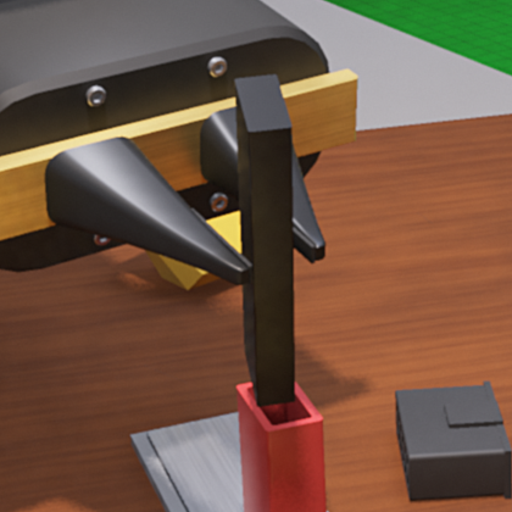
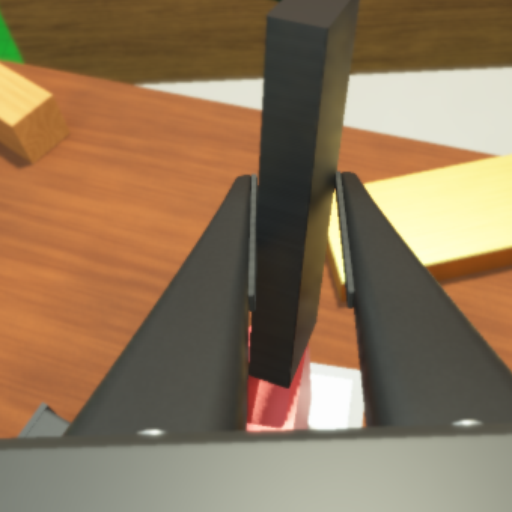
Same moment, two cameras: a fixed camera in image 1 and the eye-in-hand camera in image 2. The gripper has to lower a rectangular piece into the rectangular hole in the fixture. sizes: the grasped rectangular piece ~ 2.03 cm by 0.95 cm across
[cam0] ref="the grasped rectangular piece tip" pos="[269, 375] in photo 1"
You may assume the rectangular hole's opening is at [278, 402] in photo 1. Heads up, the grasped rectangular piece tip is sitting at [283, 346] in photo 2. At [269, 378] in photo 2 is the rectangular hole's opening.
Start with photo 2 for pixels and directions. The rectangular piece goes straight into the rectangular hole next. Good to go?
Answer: No. Tilt the rectangular piece's rear end 9° left and 14° toward the camera, pivoting on its lower end. Twist it 9° counterclockwise, as seen from its rear end. Move the rectangular piece 4.5 mm left and 2.6 mm toward the camera. Then guide it straight in.

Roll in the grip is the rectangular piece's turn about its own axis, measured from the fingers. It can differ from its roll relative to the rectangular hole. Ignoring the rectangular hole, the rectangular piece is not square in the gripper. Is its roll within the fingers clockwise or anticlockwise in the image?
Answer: Clockwise

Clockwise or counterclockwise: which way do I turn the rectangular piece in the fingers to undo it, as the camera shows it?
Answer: counterclockwise
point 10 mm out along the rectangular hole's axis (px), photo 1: [277, 366]
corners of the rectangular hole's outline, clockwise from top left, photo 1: [245, 387], [285, 379], [313, 417], [272, 426]
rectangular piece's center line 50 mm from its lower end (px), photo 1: [265, 218]
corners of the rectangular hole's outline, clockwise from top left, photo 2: [256, 333], [299, 339], [283, 429], [237, 421]
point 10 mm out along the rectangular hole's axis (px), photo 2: [266, 362]
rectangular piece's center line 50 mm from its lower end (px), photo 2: [301, 167]
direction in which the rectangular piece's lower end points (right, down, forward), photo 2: [-0.06, 0.82, 0.56]
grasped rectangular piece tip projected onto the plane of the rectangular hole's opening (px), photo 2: [286, 364]
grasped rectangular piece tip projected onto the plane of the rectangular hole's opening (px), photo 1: [271, 412]
